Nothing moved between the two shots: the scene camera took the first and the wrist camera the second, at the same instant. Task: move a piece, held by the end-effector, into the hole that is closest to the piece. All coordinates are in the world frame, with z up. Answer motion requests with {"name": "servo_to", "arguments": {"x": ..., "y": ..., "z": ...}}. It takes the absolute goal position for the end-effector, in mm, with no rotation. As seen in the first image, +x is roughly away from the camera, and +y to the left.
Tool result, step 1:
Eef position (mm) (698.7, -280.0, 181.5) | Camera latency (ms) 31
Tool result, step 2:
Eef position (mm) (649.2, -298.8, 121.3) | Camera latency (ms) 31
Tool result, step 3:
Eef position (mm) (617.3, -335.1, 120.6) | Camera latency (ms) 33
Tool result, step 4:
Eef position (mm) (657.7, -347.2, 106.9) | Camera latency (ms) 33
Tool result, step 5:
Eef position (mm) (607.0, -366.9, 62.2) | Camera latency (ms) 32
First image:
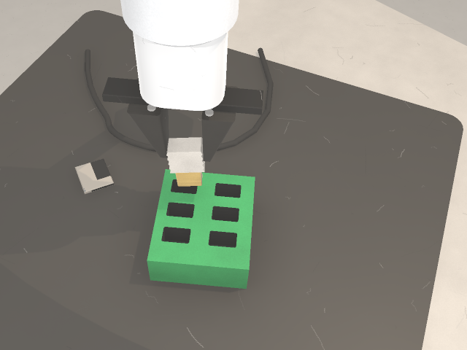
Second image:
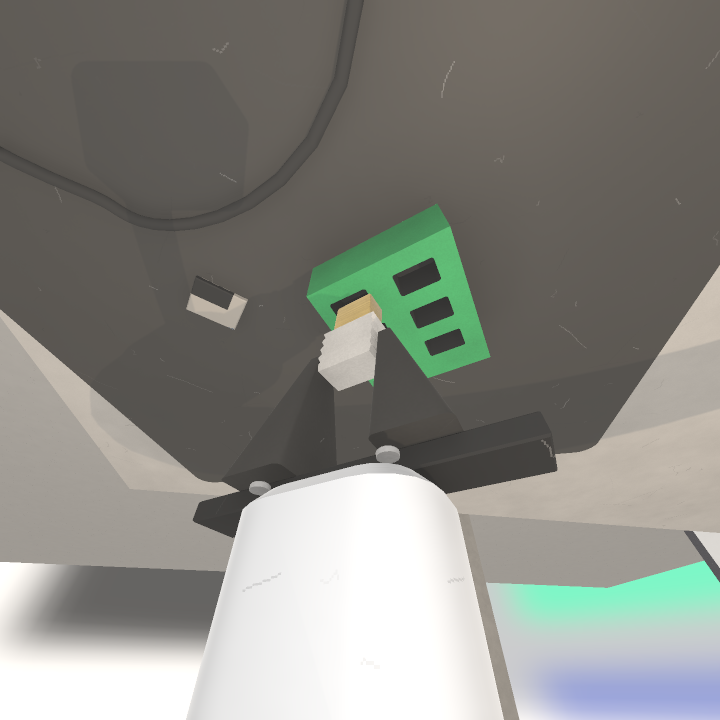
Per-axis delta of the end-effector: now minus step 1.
(-91.7, -86.9, -119.3)
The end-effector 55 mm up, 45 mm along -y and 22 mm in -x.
{"name": "servo_to", "arguments": {"x": 585.0, "y": -411.9, "z": 117.2}}
